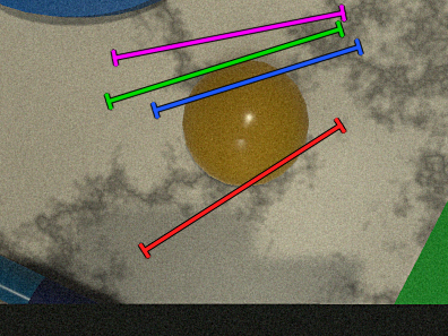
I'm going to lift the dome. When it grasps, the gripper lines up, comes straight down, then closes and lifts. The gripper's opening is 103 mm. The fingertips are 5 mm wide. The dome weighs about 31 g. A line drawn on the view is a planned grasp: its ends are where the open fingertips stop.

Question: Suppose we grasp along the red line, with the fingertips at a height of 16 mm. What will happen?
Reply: A finger catches its edge, and pushes it aside.
